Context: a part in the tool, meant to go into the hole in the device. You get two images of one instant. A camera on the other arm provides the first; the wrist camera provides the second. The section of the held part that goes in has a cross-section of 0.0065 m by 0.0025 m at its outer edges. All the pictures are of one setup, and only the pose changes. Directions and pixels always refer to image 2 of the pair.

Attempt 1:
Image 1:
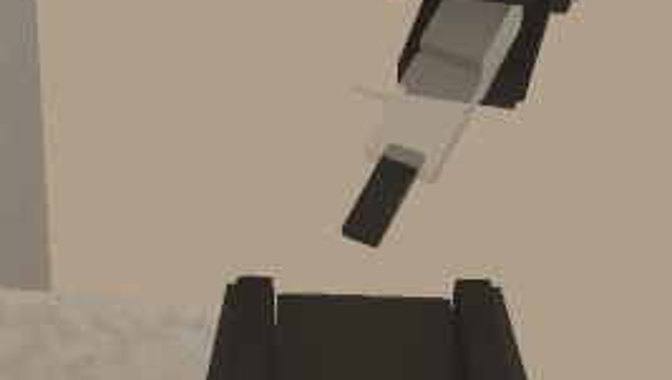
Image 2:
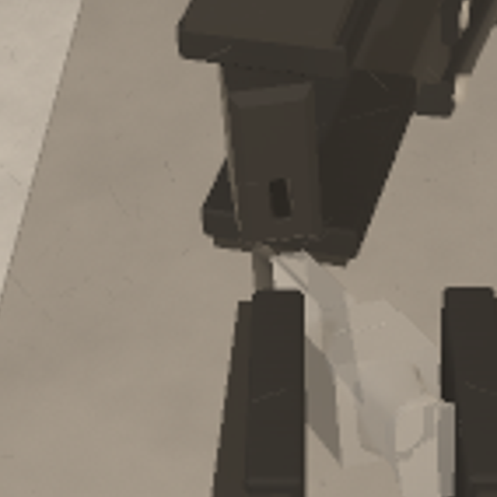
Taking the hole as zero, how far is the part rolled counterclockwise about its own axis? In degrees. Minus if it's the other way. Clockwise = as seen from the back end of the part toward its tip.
-3.0
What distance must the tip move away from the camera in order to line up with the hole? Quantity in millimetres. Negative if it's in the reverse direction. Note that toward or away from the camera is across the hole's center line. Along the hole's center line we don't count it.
3.7
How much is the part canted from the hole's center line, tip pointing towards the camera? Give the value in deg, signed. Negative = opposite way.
-23.6
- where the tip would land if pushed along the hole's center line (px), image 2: (246, 184)

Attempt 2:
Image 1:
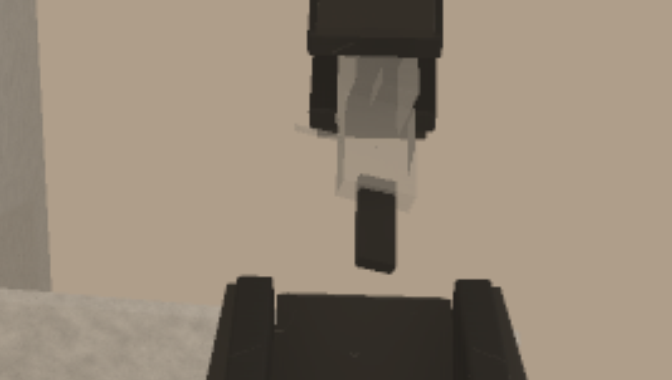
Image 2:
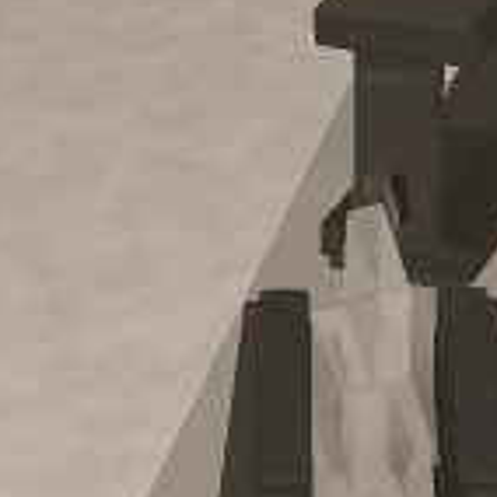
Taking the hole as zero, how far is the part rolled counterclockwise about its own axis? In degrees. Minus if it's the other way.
17.3
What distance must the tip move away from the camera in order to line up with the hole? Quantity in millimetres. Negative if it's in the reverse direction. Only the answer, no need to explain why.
6.4
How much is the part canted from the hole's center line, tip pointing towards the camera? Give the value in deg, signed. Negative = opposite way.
0.7
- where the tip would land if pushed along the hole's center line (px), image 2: (379, 157)

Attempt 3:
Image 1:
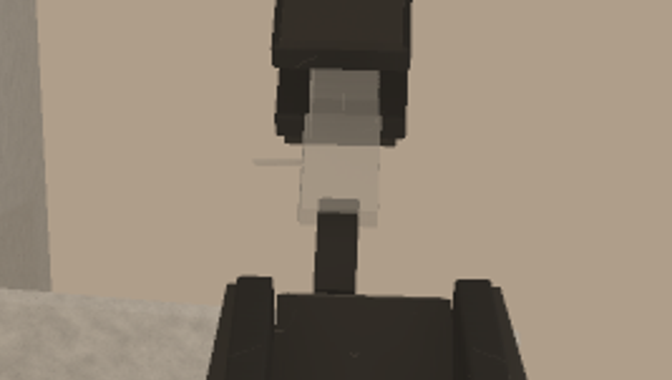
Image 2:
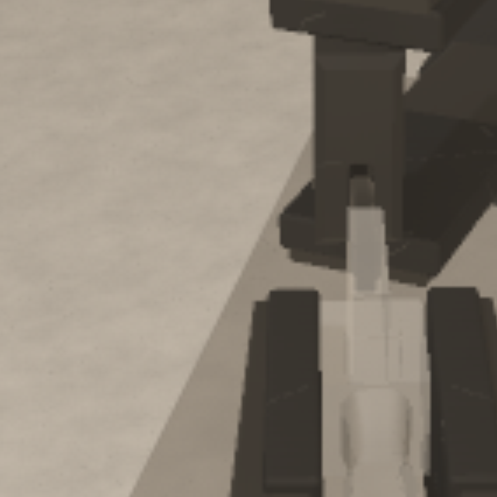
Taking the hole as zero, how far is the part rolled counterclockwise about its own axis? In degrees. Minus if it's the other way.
0.0
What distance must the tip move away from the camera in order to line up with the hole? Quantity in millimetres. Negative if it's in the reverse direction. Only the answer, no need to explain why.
0.0
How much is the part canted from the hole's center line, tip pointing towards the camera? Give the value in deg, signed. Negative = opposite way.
0.0
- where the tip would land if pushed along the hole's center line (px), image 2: (360, 189)

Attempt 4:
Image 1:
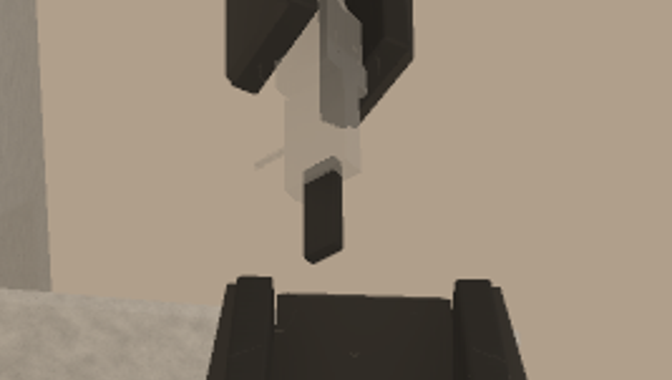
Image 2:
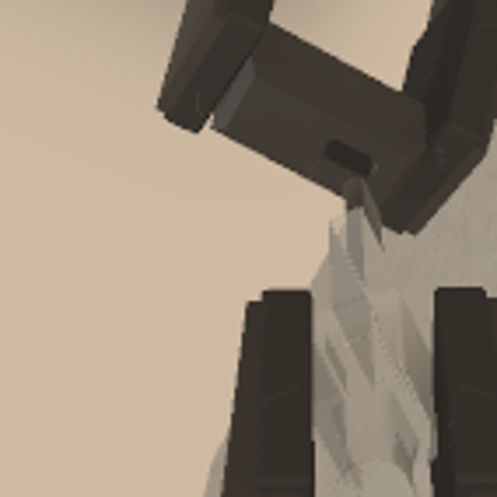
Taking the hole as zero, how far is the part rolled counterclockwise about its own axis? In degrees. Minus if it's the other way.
-37.1
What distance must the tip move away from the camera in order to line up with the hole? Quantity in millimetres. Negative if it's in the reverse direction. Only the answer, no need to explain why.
-0.9
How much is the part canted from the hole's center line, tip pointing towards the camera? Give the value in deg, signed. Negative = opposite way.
2.5
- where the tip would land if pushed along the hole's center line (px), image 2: (363, 165)

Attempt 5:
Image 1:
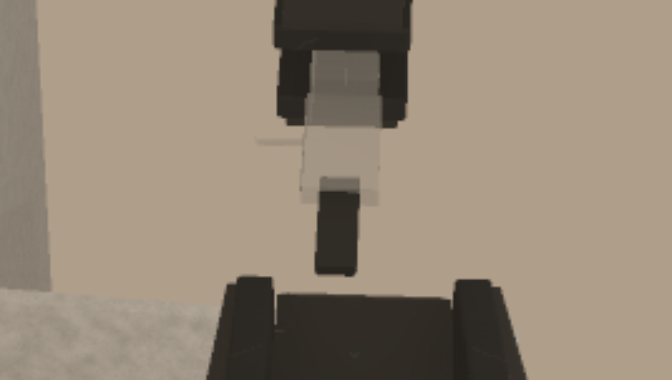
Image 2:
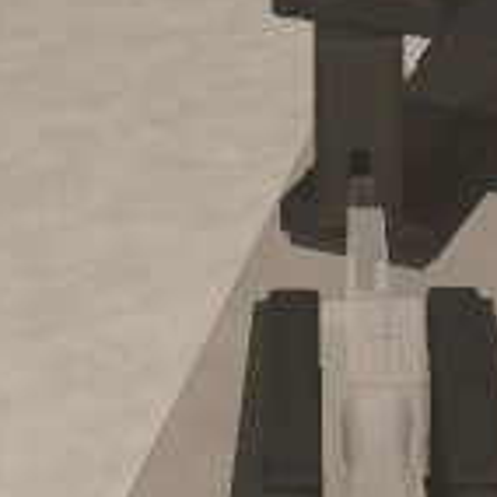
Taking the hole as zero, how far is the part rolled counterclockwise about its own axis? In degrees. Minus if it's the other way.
0.0
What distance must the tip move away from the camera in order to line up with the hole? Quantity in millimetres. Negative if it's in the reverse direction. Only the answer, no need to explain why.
0.0
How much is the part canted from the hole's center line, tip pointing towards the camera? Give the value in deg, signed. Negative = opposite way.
0.0
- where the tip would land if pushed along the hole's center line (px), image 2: (360, 173)

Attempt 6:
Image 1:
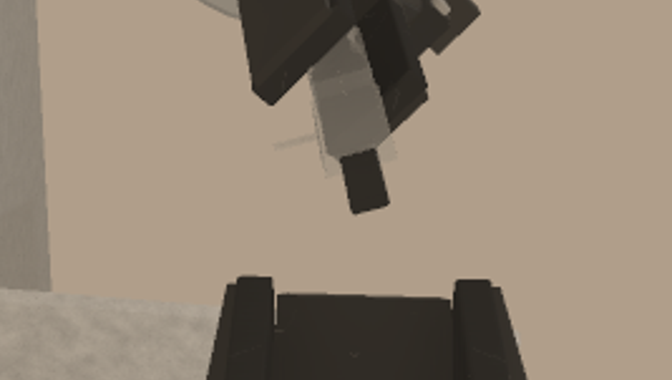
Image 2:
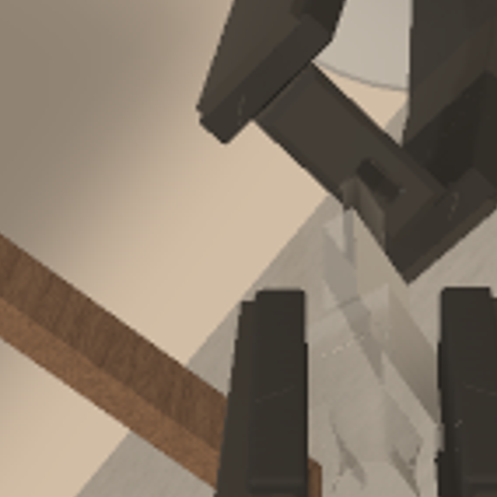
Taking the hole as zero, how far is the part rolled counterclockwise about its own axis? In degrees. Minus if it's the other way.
-13.1
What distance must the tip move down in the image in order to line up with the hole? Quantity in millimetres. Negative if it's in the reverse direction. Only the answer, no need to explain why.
0.7
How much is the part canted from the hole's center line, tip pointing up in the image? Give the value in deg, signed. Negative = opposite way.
19.0
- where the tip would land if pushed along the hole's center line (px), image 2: (335, 176)
